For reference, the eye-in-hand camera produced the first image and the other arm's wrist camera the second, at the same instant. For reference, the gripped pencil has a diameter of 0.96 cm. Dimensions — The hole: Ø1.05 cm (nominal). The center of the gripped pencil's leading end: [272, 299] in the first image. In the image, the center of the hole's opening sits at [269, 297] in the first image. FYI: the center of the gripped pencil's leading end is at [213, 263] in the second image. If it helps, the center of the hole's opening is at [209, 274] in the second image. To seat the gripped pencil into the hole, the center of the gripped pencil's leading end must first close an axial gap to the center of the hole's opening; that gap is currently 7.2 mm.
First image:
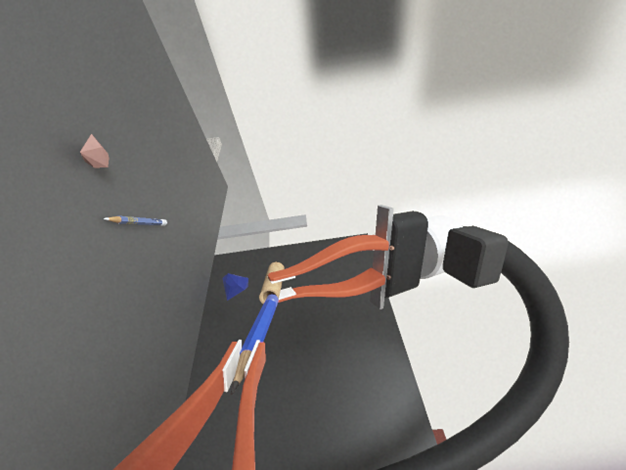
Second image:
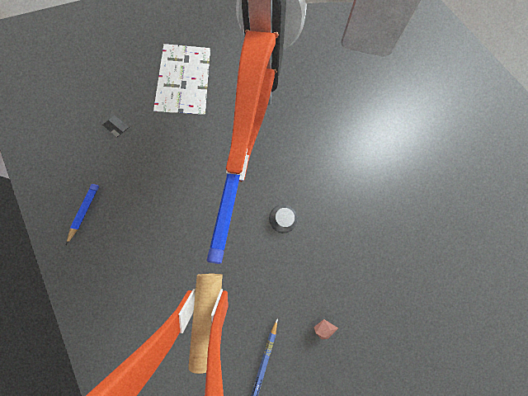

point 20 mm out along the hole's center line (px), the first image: [265, 313]
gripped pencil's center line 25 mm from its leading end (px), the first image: [265, 316]
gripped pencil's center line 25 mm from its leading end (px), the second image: [222, 224]
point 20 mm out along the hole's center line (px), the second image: [212, 242]
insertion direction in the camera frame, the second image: [-0.01, 0.96, -0.28]
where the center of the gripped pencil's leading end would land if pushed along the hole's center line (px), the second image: [212, 275]
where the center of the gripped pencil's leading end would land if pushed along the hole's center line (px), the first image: [273, 294]

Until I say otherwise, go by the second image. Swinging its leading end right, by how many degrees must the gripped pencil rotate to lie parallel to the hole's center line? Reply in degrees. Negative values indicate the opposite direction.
9

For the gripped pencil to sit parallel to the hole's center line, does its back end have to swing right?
no

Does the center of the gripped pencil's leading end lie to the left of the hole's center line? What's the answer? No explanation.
no

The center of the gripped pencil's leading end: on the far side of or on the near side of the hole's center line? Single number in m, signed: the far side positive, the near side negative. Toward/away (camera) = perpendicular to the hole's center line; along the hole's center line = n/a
-0.0046

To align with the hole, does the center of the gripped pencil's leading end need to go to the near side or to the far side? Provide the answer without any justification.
far side

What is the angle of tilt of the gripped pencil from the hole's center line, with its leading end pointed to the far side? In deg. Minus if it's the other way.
-1

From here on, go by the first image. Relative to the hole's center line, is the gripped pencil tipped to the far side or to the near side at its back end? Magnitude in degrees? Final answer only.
near side, 7°

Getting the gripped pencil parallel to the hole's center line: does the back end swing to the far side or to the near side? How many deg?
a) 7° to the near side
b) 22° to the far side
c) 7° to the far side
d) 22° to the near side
c
